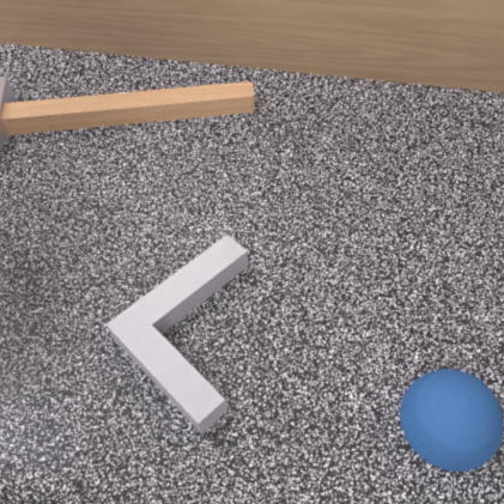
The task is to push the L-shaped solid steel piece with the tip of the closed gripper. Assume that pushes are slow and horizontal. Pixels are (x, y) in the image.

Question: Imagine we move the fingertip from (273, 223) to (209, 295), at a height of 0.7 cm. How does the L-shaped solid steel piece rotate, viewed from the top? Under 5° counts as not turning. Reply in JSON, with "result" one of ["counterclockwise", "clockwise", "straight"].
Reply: {"result": "straight"}
